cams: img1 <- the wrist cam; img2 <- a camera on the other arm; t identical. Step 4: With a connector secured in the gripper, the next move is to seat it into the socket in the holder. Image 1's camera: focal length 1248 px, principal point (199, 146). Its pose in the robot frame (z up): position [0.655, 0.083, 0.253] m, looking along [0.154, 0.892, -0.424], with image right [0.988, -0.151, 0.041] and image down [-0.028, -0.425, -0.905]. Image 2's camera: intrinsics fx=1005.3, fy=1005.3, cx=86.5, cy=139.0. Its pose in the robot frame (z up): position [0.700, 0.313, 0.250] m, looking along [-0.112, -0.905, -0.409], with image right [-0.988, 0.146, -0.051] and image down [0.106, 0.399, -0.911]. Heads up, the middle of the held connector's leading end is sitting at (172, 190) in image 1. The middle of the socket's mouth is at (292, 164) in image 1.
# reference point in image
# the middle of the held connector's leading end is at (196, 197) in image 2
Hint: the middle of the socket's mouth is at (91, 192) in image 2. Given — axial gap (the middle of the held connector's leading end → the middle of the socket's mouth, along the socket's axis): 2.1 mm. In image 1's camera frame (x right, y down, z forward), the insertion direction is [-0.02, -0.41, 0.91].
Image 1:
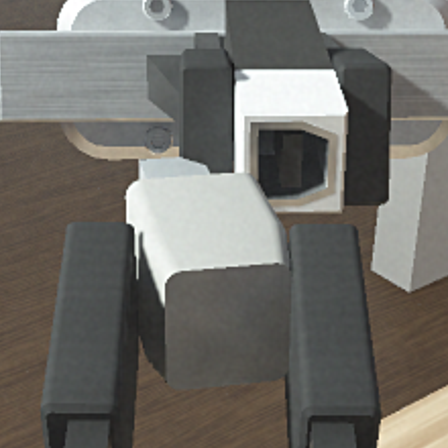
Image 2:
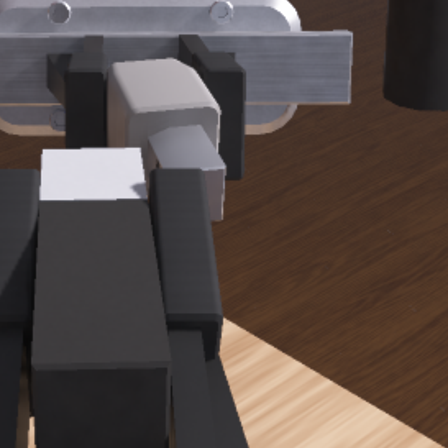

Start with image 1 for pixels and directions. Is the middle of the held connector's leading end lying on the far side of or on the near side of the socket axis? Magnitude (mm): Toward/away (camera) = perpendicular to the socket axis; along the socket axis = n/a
Far side, 0.6 mm
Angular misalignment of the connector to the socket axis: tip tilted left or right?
Left
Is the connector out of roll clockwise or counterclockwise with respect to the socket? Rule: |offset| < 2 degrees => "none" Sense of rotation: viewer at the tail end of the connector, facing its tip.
none
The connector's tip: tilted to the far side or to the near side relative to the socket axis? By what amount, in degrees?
Far side, 1 degree
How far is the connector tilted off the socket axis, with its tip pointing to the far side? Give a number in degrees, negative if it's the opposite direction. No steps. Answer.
1
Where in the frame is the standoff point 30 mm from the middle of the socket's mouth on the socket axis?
(323, 306)
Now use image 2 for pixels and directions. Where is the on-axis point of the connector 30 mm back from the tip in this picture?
(143, 96)
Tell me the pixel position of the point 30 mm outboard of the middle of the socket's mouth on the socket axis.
(87, 97)
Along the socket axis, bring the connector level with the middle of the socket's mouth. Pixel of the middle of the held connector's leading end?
(198, 205)
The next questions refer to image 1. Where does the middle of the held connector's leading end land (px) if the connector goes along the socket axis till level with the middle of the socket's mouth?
(172, 182)
